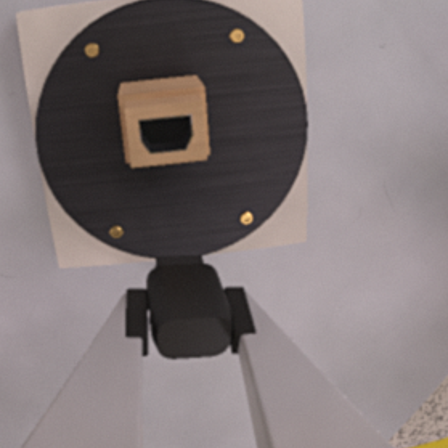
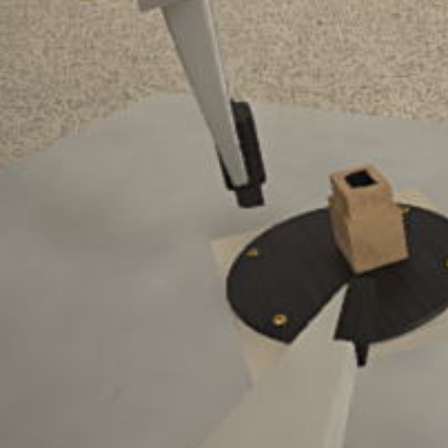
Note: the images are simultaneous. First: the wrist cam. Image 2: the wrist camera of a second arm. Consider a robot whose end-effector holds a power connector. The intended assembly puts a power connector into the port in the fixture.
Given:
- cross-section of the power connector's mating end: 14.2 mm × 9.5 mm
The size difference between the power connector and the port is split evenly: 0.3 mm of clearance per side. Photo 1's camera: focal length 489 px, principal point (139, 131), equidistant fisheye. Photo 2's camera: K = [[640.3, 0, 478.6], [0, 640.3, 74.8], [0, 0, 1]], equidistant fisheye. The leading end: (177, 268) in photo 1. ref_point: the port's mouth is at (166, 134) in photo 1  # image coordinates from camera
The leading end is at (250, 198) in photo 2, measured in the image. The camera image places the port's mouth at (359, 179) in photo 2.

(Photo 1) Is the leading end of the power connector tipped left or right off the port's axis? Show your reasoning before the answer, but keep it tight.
Leading end at (177, 268)
30 mm back along its center line: (192, 328)
If it were straight, that would be at (185, 327)
The difference has a component of 6.0 px right
At about 3.88 px/mm, that's 6.0 / 3.88 = 1.5 mm
Its back end leans asin(1.5 / 30) = 3° that way, so its leading end points left
So: Left
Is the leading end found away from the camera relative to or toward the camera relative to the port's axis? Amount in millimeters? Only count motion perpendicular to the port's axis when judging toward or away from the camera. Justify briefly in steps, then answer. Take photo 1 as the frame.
Photo 1: leading end at (177, 268), port at (166, 134)
Photo 2: leading end at (250, 198), port at (359, 179)
Let g be the gap along the axis, d the offset away from photo 1's camera, and s the offset to the right in photo 1
s ≈ -2.8 mm
In photo 1 it looks 41.5 mm out along the axis: 0.28 g + 0.96 d + 0.03 s = 41.5
In photo 2 it looks -1.4 mm out along the axis: 0.9 g - 0.14 d - 0.41 s = -1.4
Solving: g = 3.7 mm, d = 42.2 mm
So: Away, 42.2 mm
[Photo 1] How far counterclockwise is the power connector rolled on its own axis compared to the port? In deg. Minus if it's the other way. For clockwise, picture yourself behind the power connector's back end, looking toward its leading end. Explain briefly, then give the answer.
Across its leading end, its midline runs from (155, 269) to (200, 267)
Matched to the port, that would run from (155, 271) to (200, 265)
So it's rolled about 6° clockwise
So: -6
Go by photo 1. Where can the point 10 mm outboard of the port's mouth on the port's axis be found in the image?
(168, 145)
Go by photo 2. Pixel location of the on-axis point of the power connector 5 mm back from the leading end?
(247, 186)
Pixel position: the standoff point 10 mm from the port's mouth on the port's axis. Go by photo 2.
(355, 156)
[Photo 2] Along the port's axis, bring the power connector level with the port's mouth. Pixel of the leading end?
(252, 207)
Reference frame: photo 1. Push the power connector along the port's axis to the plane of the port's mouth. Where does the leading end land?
(177, 262)
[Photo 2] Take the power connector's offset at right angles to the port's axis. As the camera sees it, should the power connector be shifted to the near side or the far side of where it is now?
the far side
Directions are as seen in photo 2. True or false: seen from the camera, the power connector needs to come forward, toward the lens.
False
